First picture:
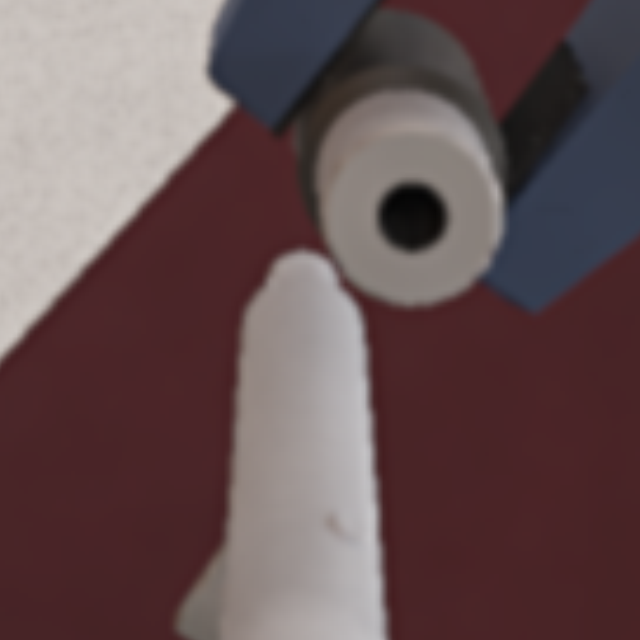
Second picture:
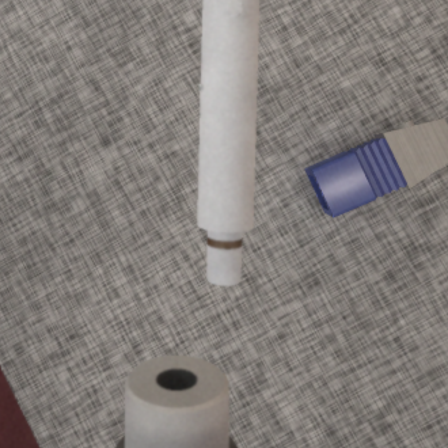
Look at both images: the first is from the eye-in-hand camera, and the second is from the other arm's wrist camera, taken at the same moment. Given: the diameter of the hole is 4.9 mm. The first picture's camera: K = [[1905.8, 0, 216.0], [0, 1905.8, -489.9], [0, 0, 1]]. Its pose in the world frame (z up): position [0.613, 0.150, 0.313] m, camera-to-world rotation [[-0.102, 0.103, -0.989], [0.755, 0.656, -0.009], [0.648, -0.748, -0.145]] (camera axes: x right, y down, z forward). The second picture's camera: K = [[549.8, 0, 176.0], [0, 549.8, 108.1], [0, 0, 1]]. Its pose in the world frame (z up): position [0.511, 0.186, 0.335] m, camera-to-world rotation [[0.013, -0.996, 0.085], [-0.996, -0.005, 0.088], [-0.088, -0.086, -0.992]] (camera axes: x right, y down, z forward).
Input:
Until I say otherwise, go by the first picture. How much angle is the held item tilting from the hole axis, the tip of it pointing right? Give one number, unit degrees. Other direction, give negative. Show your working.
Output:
Tip at (302, 286)
30 mm back along its center line: (302, 536)
If it were straight, that would be at (319, 536)
The difference has a component of 16.5 px left
At about 20.21 px/mm, that's 16.5 / 20.21 = 0.8 mm
Its tail end leans asin(0.8 / 30) = 2° that way, so its tip points right
Final answer: 2
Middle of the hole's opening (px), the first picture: (412, 216)
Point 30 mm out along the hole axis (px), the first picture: (458, 422)
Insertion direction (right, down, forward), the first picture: [0.02, -0.01, 1.00]
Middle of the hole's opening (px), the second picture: (176, 379)
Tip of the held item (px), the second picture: (223, 280)
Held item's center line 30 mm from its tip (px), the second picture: (229, 52)
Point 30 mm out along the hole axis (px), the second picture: (177, 137)
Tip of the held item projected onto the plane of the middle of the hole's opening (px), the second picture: (223, 358)
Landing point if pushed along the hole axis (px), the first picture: (298, 224)
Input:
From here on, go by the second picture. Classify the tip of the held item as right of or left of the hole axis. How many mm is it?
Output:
Right, 5.9 mm
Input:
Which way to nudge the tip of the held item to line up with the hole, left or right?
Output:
Left
